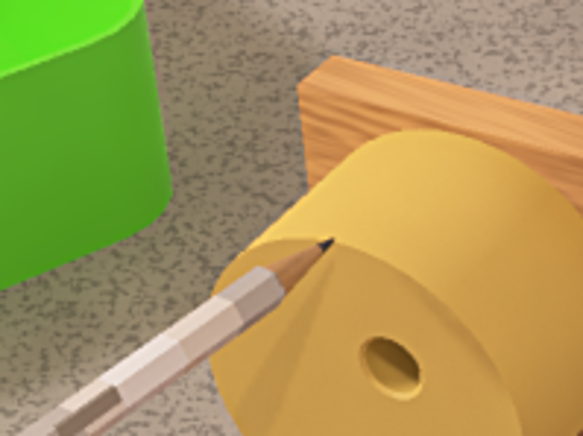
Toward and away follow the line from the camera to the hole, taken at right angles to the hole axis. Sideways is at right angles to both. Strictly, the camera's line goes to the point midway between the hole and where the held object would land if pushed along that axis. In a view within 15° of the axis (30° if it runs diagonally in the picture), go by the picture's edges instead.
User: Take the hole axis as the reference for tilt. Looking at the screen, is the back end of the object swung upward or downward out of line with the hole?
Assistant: upward
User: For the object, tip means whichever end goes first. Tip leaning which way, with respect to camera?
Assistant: Toward the camera.
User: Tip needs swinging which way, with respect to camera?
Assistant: Away from the camera.
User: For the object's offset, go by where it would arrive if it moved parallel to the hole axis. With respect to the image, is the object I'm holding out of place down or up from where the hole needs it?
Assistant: up
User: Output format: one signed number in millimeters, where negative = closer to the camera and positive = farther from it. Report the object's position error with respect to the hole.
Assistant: -19
